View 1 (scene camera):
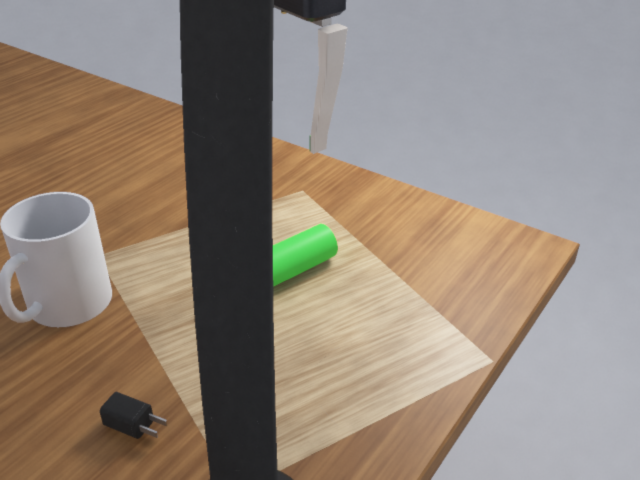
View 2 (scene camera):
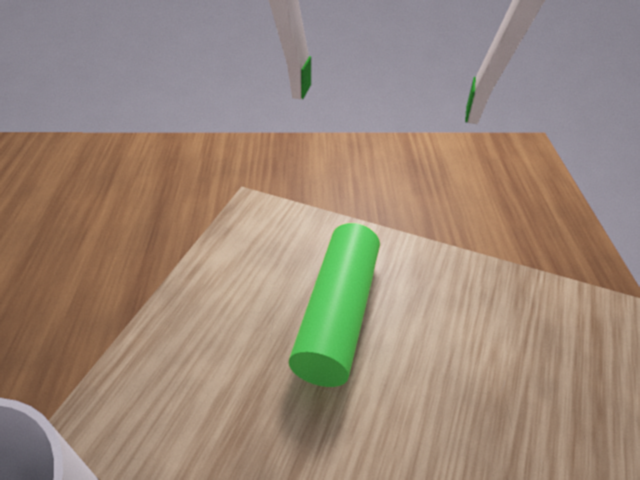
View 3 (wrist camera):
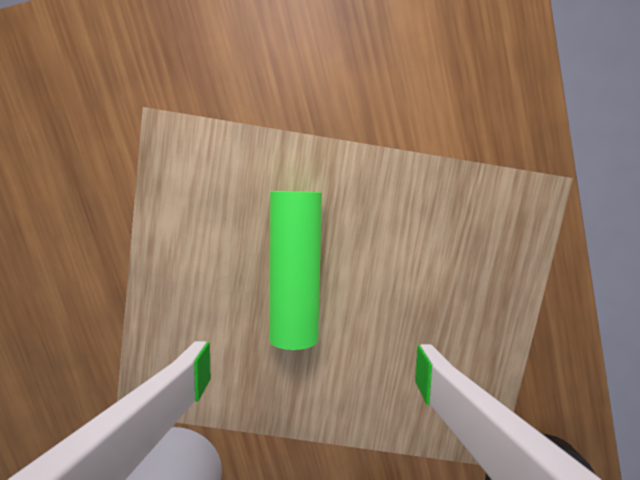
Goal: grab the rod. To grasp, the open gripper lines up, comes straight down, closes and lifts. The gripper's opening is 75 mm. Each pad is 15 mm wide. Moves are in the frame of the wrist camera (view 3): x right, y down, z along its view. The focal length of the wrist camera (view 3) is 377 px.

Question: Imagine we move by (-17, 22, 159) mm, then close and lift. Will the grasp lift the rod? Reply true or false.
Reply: true

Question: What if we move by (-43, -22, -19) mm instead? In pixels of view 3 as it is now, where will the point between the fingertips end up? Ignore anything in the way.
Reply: (174, 312)

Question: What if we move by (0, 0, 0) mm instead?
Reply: (313, 362)

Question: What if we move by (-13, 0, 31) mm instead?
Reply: (284, 339)

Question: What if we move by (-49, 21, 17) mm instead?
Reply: (194, 398)
